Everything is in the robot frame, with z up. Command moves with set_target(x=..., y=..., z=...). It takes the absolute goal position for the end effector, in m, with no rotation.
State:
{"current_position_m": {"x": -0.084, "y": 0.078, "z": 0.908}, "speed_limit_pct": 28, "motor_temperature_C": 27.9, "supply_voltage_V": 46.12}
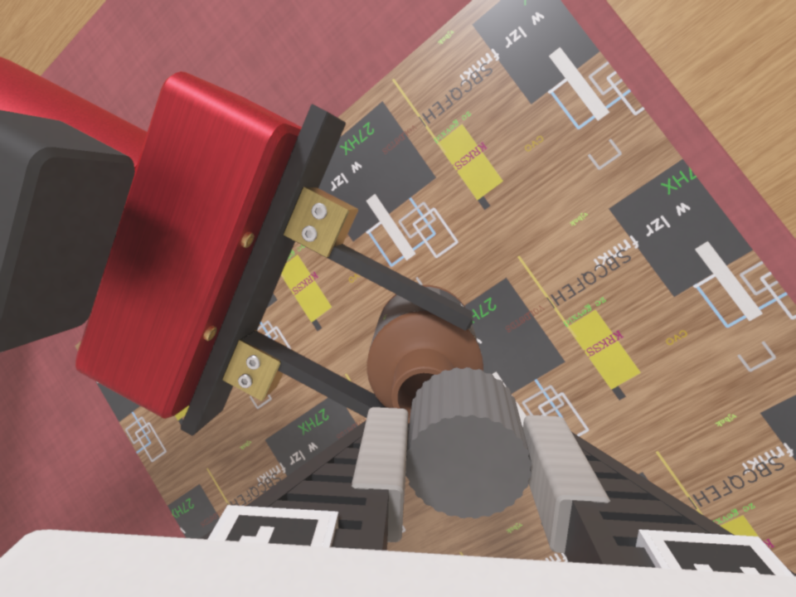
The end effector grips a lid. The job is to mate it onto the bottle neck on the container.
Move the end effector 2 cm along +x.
set_target(x=-0.064, y=0.078, z=0.908)
